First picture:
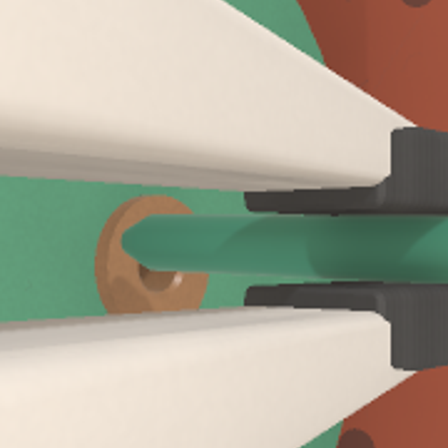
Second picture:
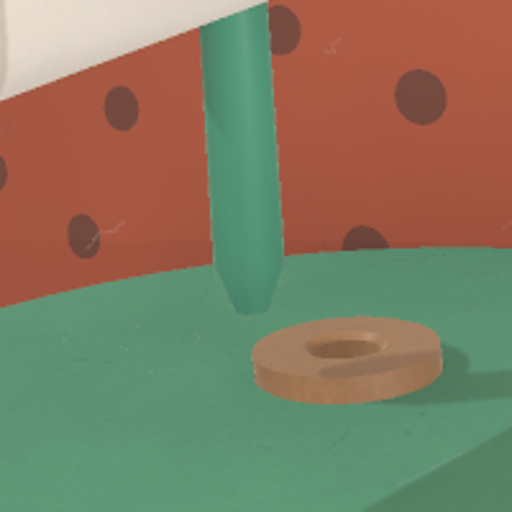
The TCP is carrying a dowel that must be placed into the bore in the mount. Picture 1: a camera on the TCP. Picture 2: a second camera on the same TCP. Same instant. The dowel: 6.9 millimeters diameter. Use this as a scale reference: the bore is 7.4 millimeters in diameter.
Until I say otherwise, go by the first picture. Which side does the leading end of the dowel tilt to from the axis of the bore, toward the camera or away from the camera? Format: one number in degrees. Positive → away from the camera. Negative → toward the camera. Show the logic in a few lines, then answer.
If it were straight, the dowel would be seen about 43° from end-on
It's seen about 45° from end-on
Its back end leans 45 - 43 = 2° away from the camera, so its leading end points toward the camera
Answer: -2
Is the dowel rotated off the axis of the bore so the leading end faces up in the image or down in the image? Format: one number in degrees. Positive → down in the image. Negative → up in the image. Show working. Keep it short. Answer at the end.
Leading end at (131, 241)
30 mm back along its center line: (336, 247)
If it were straight, that would be at (331, 240)
The difference has a component of 7.0 px down in the image
At about 9.41 px/mm, that's 7.0 / 9.41 = 0.7 mm
Its back end leans asin(0.7 / 30) = 1° that way, so its leading end points up in the image
Answer: -1
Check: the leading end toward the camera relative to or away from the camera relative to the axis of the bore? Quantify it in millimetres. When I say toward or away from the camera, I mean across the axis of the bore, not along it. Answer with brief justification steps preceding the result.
The first picture: leading end at (131, 241), bore at (161, 265)
The second picture: leading end at (252, 309), bore at (344, 344)
Let g be the gap along the axis, d the offset away from the first picture's camera, and s the offset downward in the first picture
s ≈ -3.1 mm
In the first picture it looks -3.7 mm out along the axis: 0.71 g + 0.71 d + 0.01 s = -3.7
In the second picture it looks 3.6 mm out along the axis: 0.96 g + 0.25 d - 0.14 s = 3.6
Solving: g = 6.3 mm, d = -11.4 mm
Answer: Toward, 11.4 mm
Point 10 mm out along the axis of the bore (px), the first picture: (216, 266)
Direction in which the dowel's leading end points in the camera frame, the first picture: [-0.86, -0.02, 0.51]
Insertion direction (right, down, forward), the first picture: [-0.84, 0.00, 0.54]
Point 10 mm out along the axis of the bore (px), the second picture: (333, 244)
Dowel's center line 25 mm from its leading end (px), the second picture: (235, 45)
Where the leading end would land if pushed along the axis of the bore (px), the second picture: (259, 379)
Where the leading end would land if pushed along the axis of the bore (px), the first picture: (95, 241)
